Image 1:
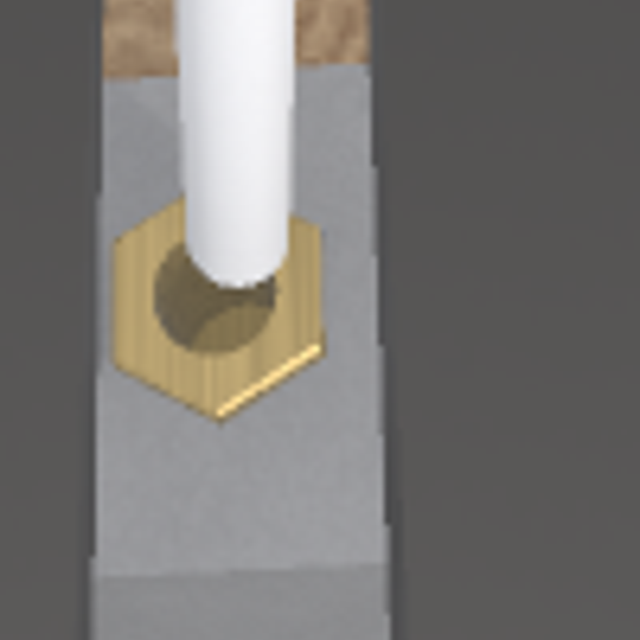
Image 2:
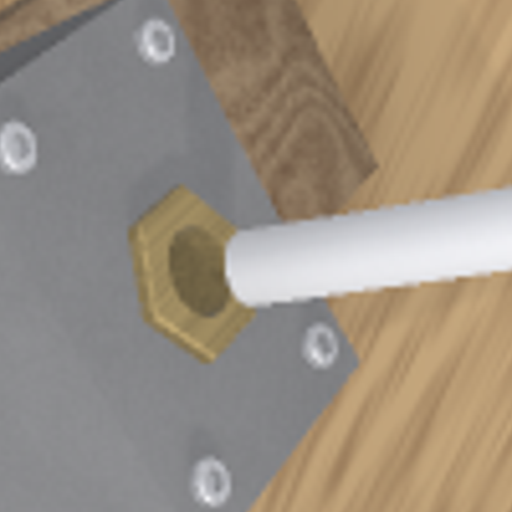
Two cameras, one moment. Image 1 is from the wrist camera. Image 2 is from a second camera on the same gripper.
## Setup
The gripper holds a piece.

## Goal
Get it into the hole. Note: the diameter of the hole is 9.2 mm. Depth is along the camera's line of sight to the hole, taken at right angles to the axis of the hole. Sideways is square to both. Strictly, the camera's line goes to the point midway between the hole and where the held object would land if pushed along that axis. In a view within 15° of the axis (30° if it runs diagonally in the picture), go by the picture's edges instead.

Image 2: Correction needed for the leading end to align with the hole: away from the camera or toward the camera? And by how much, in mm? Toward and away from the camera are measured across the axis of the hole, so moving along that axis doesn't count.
toward, 3.4 mm
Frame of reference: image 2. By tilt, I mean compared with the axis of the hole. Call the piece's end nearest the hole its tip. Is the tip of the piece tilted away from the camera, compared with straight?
No
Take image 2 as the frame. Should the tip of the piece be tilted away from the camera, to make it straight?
Yes
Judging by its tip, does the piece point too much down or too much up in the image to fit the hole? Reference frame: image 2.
up
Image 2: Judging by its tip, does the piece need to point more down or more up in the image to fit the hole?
down
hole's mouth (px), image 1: [214, 291]
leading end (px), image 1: [237, 235]
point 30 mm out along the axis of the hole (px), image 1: [143, 133]
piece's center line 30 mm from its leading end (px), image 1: [236, 65]
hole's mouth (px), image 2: [200, 271]
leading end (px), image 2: [247, 268]
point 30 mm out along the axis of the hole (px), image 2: [429, 191]
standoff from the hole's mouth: 3.3 mm
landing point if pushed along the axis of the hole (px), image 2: [224, 276]
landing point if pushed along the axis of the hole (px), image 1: [244, 251]
